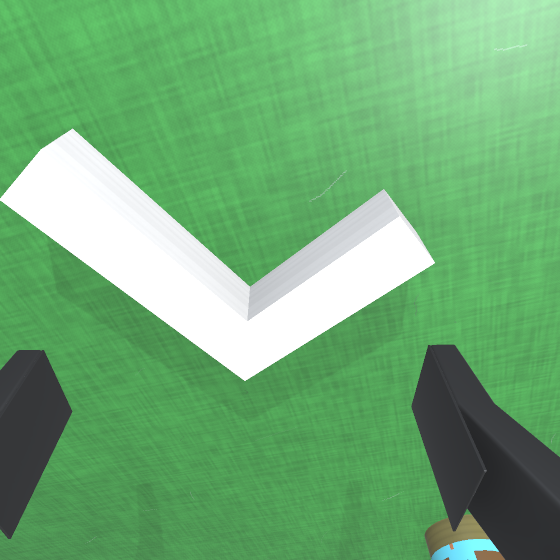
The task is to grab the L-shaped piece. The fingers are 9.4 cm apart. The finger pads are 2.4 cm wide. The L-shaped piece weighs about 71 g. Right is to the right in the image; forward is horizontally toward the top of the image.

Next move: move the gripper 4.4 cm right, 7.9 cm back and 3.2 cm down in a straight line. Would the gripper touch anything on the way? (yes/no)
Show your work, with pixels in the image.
Path of the gripper's tip: (239, 380) to (355, 446)
Height above the table: 6.0 cm to 2.9 cm
Nothing is in the way.
Answer: no
